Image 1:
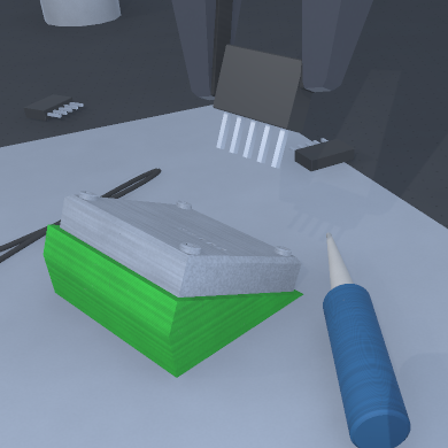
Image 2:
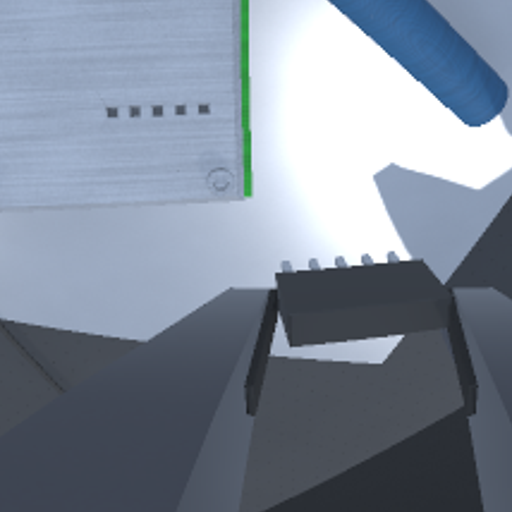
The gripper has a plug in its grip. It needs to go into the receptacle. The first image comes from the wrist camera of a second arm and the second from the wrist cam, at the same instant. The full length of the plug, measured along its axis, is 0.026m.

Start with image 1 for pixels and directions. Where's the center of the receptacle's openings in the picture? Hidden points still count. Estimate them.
[201, 238]
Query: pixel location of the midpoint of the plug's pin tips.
[246, 157]
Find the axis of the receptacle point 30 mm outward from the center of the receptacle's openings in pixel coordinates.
[222, 149]
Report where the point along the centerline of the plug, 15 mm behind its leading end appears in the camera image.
[261, 98]
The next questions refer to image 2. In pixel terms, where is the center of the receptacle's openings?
[157, 110]
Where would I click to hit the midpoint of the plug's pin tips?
[338, 260]
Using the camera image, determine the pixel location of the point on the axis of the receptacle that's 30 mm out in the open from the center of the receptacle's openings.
[153, 143]
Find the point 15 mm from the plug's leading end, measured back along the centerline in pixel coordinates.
[357, 294]
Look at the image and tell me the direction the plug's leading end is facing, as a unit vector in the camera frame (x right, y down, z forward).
[-0.24, -0.21, 0.95]
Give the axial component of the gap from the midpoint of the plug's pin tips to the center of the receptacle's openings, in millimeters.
32.7
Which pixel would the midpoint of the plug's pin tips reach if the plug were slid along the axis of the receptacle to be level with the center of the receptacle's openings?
[307, 205]
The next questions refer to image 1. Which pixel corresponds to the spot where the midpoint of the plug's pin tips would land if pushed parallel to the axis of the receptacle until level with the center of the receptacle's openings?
[217, 274]
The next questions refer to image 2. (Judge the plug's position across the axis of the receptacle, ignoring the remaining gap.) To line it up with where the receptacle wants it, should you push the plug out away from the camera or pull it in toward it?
Pull in
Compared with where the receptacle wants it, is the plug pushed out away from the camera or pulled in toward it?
Pushed out
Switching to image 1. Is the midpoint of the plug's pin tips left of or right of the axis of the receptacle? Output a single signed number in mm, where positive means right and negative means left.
7.2
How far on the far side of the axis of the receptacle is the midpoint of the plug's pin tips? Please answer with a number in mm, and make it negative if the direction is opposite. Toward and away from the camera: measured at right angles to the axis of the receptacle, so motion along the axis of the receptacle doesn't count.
-40.1
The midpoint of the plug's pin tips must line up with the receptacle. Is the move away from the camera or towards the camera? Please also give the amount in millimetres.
40.1 mm away
